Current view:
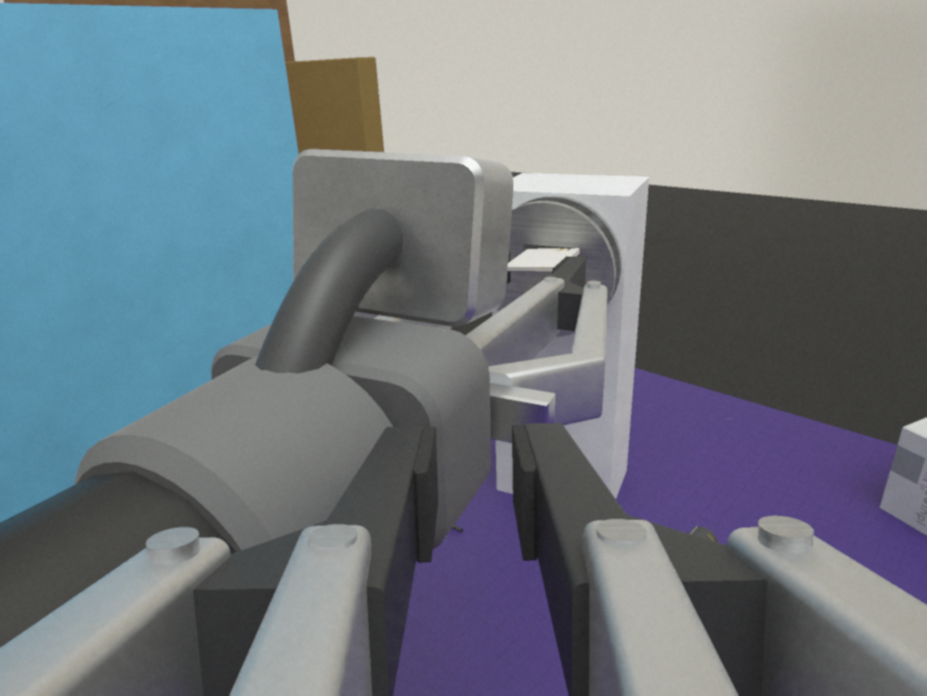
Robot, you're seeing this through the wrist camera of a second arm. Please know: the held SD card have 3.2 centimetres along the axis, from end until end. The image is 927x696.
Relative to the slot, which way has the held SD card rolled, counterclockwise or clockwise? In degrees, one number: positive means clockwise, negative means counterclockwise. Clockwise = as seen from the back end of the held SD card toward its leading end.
-5
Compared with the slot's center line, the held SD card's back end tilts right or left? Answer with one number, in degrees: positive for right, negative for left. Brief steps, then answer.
Leading end at (553, 251)
30 mm back along its center line: (532, 267)
If it were straight, that would be at (531, 270)
The difference has a component of 1.4 px right
At about 2.31 px/mm, that's 1.4 / 2.31 = 0.6 mm
Its back end leans asin(0.6 / 30) = 1° that way, so its leading end points left
Final answer: 1
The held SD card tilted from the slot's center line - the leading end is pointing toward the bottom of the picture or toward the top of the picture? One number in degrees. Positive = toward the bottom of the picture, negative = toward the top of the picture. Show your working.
Leading end at (553, 251)
30 mm back along its center line: (532, 267)
If it were straight, that would be at (531, 270)
The difference has a component of 3.2 px toward the top of the picture
At about 2.29 px/mm, that's 3.2 / 2.29 = 1.4 mm
Its back end leans asin(1.4 / 30) = 3° that way, so its leading end points toward the bottom of the picture
Final answer: 3
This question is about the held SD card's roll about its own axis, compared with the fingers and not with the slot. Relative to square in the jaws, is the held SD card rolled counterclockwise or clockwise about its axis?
counterclockwise
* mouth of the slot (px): (548, 249)
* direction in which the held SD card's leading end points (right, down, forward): [0.41, -0.35, 0.84]
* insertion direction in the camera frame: [0.43, -0.39, 0.82]
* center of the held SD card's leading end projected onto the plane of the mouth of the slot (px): (554, 249)
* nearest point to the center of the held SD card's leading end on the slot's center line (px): (546, 250)
